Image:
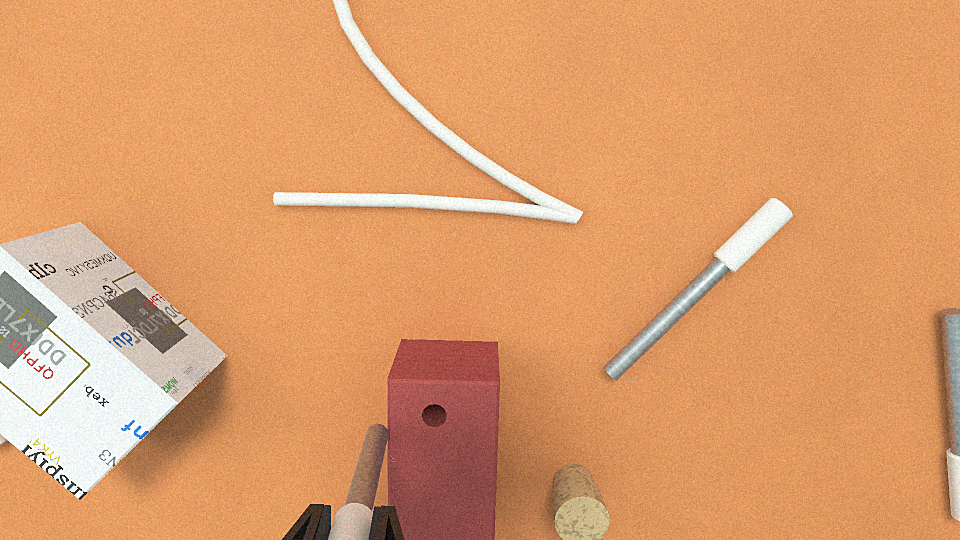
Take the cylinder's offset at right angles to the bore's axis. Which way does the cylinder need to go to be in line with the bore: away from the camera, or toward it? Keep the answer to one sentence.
It needs to go toward the camera.

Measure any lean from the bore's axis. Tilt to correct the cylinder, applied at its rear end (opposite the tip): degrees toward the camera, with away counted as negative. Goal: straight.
-6.2°

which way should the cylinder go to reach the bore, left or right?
right

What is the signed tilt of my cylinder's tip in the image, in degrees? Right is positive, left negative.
-1.9°

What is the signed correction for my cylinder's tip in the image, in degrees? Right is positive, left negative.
1.9°

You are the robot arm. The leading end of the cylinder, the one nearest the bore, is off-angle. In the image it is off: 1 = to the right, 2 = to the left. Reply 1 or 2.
2
